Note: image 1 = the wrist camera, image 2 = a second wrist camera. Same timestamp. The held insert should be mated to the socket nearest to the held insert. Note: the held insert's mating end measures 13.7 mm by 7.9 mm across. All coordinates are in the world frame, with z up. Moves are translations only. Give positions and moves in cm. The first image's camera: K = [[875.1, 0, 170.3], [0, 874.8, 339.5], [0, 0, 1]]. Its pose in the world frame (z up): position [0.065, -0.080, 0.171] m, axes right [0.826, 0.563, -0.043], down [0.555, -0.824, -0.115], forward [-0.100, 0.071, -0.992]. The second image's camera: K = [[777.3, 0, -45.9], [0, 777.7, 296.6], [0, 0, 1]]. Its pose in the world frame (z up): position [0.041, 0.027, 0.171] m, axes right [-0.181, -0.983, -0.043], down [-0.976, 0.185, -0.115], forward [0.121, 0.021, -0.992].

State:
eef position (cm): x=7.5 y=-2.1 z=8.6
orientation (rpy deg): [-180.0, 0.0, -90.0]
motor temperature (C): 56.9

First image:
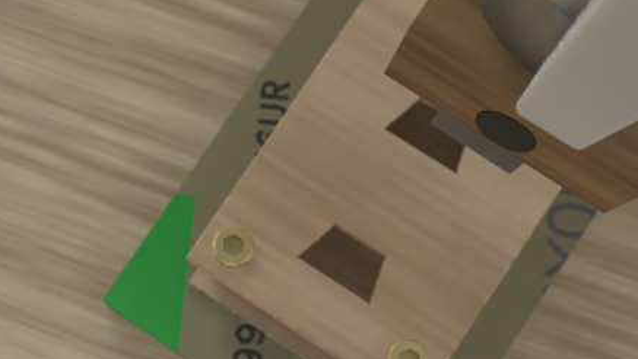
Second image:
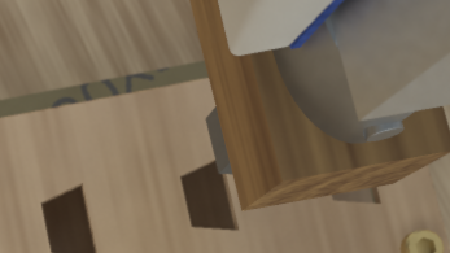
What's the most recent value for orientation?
[-180.0, 0.0, -90.0]
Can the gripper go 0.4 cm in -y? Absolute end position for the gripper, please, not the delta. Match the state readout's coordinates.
x=7.5 y=-2.5 z=8.6
